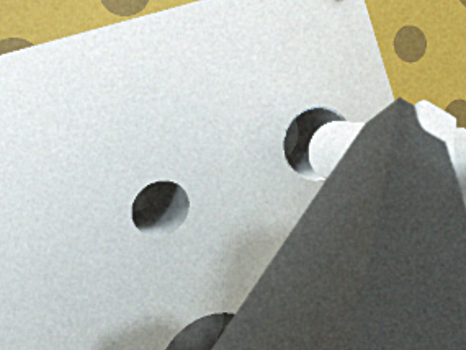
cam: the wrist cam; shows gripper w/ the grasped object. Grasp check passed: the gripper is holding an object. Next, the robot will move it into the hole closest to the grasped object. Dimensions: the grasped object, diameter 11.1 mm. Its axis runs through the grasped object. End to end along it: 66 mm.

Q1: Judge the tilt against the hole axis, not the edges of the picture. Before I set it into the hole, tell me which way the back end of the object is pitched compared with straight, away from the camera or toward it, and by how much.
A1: Toward the camera by 2°
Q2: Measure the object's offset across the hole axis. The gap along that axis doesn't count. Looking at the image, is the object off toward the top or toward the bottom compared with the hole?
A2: It's off toward the bottom of the image.
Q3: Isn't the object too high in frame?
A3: No
